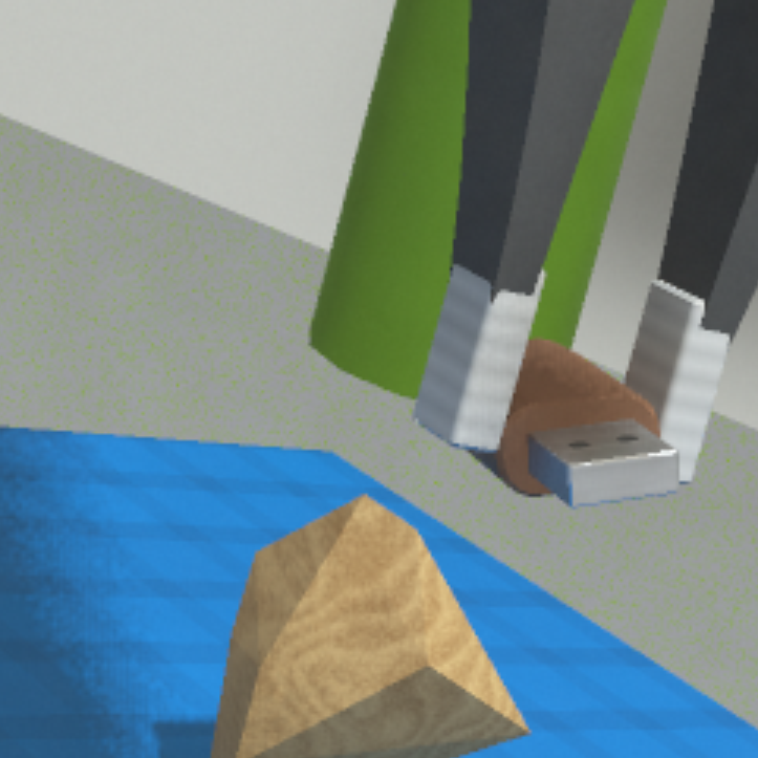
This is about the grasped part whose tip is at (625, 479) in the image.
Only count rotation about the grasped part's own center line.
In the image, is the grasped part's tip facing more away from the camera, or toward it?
toward
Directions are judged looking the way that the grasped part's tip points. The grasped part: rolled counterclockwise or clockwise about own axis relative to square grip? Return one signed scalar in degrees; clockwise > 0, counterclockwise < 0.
18
